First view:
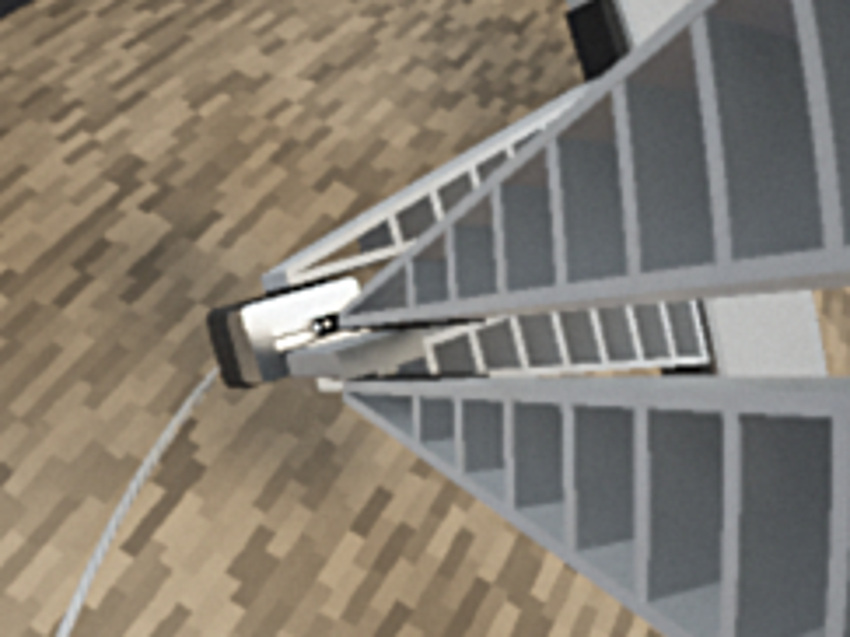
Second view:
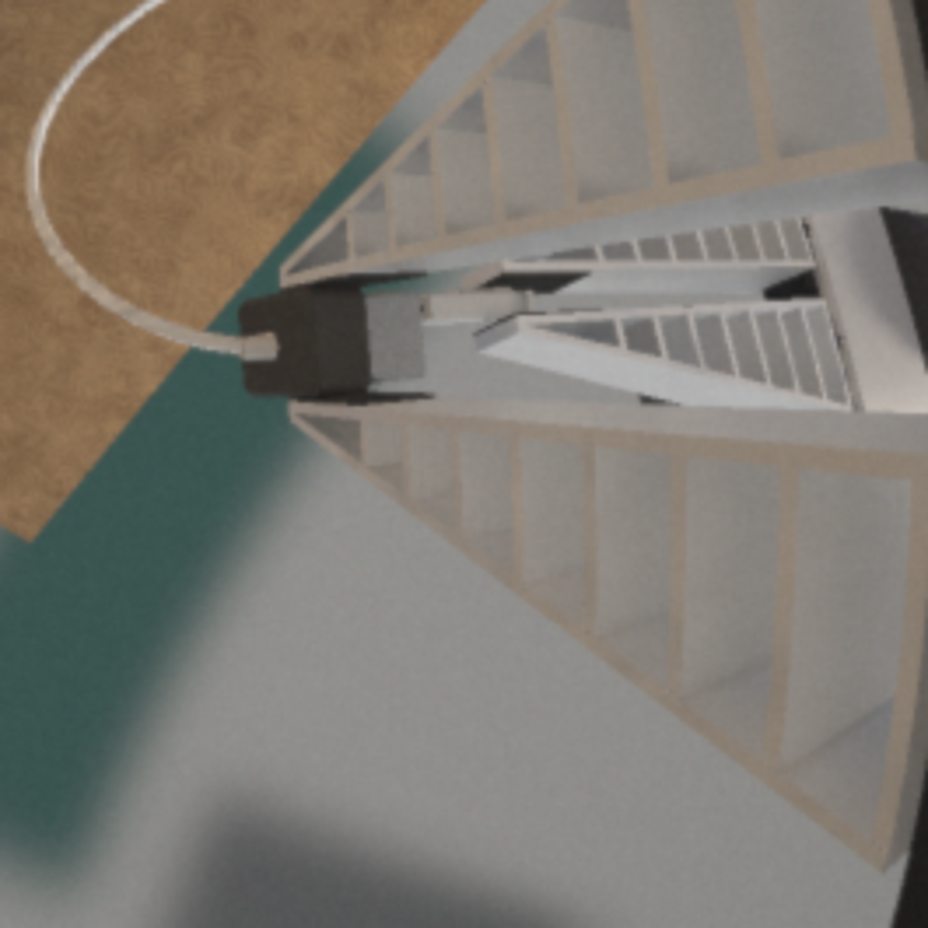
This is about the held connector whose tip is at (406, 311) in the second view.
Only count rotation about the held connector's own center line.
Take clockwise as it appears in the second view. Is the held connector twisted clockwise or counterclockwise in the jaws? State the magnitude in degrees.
clockwise, 13 degrees
